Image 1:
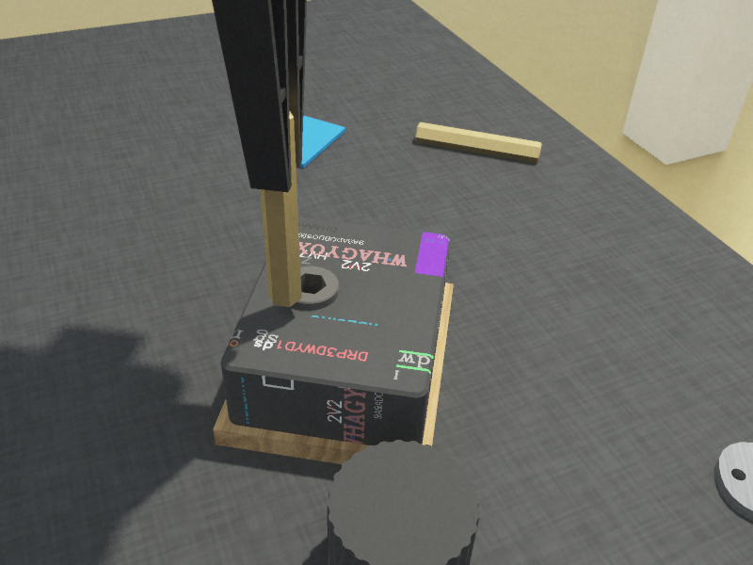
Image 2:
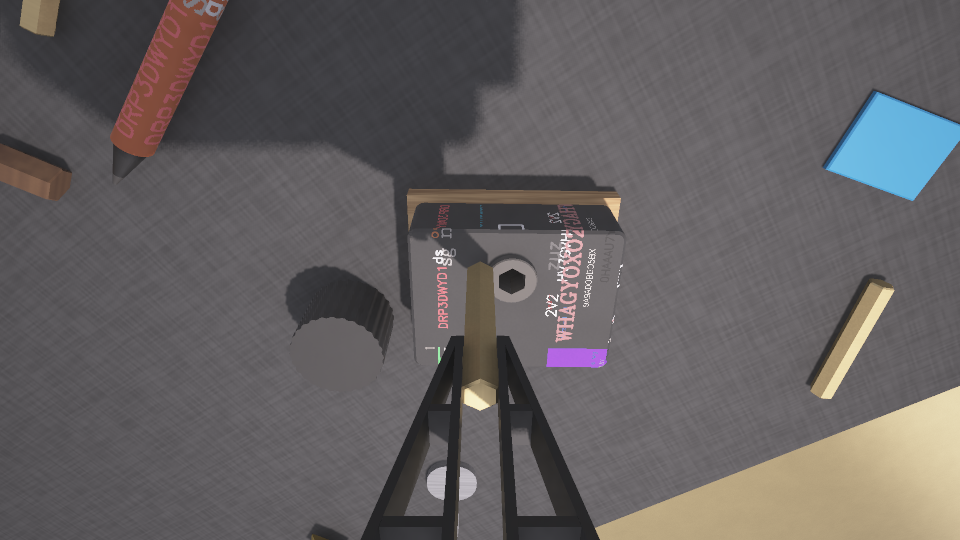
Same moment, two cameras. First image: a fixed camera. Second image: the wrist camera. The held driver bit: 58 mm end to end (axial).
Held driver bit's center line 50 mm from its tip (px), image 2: (480, 374)
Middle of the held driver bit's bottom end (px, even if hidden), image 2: (480, 273)
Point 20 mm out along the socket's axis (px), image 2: (515, 314)
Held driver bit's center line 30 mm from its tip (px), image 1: (279, 210)
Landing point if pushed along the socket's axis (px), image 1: (285, 305)
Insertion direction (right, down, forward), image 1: [-0.03, 0.76, 0.65]
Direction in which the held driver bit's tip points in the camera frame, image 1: [-0.03, 0.76, 0.65]

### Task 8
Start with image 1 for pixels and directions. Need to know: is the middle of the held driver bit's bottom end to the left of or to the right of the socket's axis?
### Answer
Left

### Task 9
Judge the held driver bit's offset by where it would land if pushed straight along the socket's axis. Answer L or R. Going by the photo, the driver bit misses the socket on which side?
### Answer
L
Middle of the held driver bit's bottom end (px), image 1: (285, 297)
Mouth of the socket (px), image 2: (512, 281)
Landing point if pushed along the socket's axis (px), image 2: (480, 269)

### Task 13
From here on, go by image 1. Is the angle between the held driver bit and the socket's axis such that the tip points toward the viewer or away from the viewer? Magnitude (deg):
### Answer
0°
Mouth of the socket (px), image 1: (310, 283)
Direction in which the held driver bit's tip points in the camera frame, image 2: [0.00, -0.46, 0.89]

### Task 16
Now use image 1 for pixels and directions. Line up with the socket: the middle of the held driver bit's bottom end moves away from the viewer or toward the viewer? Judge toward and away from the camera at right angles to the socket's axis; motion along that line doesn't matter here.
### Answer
Away
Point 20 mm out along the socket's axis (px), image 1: (308, 229)

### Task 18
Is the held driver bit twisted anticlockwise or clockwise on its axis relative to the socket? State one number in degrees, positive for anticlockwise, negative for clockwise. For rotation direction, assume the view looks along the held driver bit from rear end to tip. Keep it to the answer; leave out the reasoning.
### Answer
1

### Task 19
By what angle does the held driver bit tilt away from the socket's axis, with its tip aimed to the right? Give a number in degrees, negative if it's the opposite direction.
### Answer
0
